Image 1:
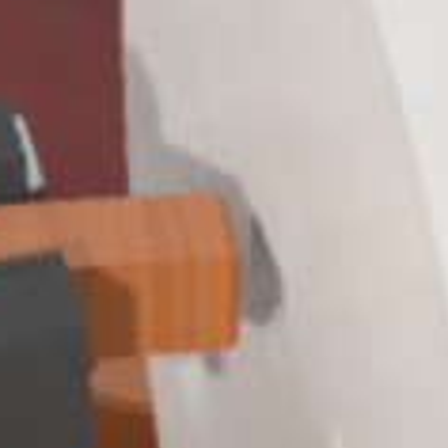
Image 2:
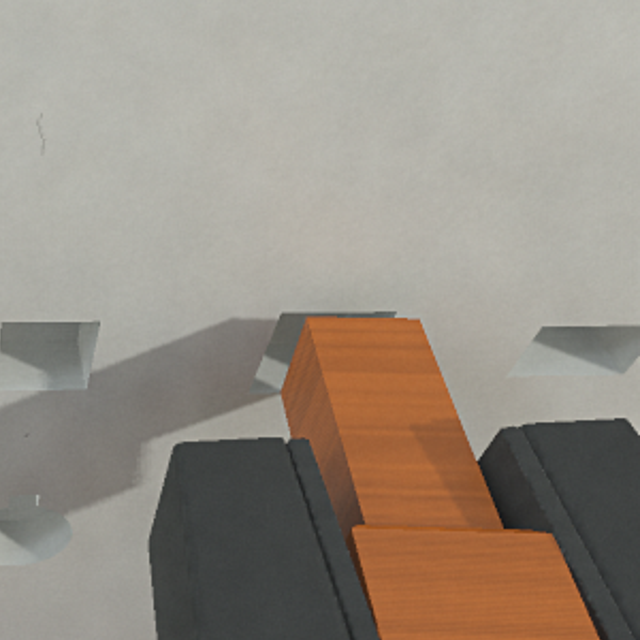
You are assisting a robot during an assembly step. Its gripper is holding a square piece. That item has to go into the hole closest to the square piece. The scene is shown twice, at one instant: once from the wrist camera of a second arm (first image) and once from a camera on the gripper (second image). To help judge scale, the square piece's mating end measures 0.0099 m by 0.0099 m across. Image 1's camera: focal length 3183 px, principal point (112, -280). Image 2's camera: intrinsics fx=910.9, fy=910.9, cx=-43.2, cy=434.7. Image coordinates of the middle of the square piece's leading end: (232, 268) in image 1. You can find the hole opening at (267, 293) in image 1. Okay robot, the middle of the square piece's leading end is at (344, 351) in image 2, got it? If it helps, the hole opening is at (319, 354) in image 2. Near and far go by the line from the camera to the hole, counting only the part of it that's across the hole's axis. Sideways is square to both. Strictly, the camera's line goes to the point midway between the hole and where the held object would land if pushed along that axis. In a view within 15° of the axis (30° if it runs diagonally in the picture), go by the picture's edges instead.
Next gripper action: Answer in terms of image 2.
Swing the square piece's back end 4.7 degrees right and 3.6 degrees away from the camera, pivoting on its tip. Turn it 3.6 degrees clockwise, as seen from its back end. Move the square piece 2.2 mm left and 2.8 mm away from the camera. Then guide it straight in.
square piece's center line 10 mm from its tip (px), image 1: (119, 277)
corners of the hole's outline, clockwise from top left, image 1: (251, 204), (285, 283), (282, 384), (249, 303)
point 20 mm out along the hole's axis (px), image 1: (45, 327)
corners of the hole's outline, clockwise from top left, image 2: (281, 312), (397, 311), (353, 391), (248, 393)
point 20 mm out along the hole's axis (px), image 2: (389, 520)
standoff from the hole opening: 3.2 mm
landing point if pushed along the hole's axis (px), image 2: (334, 328)
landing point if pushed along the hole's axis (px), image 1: (268, 263)
